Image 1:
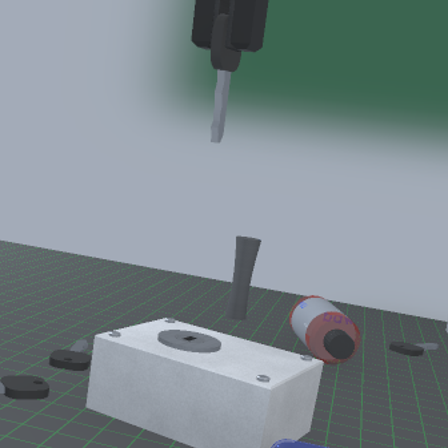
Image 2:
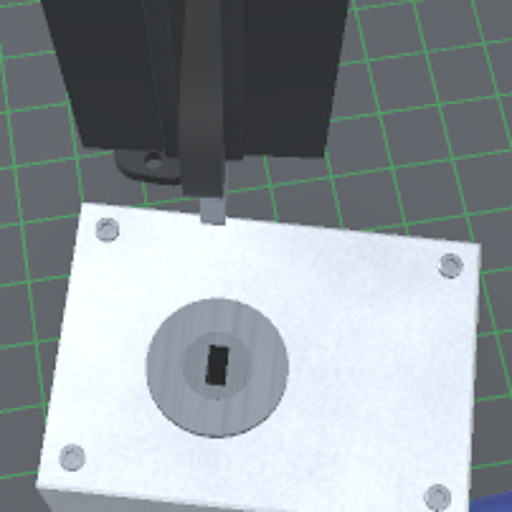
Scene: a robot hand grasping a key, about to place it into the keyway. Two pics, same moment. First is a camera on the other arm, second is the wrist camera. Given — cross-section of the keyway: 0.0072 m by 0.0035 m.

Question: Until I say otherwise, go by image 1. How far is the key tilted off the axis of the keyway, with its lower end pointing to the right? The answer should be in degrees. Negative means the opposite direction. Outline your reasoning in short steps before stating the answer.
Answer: Lower end at (215, 142)
30 mm back along its center line: (225, 55)
If it were straight, that would be at (228, 56)
The difference has a component of 2.8 px to the left
At about 2.84 px/mm, that's 2.8 / 2.84 = 1.0 mm
Its tail end leans asin(1.0 / 30) = 2° that way, so its lower end points to the right
=> 2
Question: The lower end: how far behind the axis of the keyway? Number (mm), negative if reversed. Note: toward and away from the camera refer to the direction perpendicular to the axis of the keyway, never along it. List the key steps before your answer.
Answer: Image 1: lower end at (215, 142), keyway at (189, 338)
Image 2: lower end at (214, 217), keyway at (217, 365)
Let g be the gap along the axis, d the offset away from image 1's camera, and s the offset to the right in image 1
s ≈ -1.9 mm
In image 1 it looks 72.1 mm out along the axis: 0.97 g + 0.25 d = 72.1
In image 2 it looks 17.6 mm out along the axis: 0.29 g + 0.9 d + 0.34 s = 17.6
Solving: g = 75.4 mm, d = -4.0 mm
=> -4.0
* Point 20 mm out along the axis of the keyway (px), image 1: (197, 289)
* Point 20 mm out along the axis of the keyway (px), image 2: (217, 329)
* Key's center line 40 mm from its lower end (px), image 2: (205, 59)
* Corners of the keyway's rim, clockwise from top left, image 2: (209, 344), (229, 346), (225, 386), (204, 384)
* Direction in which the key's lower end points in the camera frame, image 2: [0.00, 0.29, 0.96]
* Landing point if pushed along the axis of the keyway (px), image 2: (214, 387)
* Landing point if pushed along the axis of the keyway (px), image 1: (184, 340)
